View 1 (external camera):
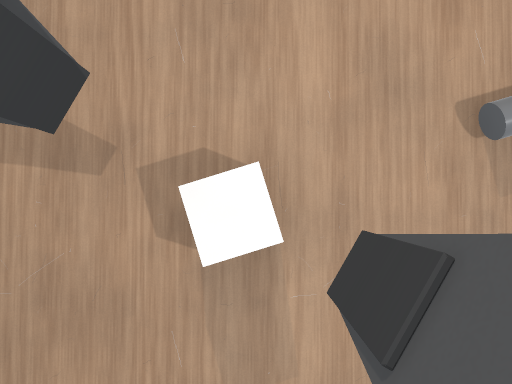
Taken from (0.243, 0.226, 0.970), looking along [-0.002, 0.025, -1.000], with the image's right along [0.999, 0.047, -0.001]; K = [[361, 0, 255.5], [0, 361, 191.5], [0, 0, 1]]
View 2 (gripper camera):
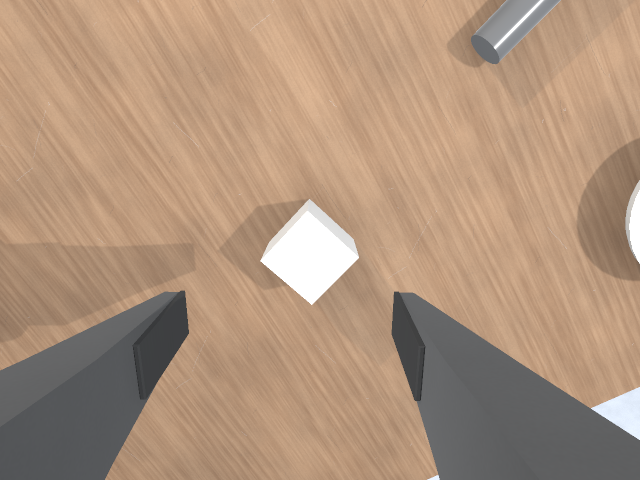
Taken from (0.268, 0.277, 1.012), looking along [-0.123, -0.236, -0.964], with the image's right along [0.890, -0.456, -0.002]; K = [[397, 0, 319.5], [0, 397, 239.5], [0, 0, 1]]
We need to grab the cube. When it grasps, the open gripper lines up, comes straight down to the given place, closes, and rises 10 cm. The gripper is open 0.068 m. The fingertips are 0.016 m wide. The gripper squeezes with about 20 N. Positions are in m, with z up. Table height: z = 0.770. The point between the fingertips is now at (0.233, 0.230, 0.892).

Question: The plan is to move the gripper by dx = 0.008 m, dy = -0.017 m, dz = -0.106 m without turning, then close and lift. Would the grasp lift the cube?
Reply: No
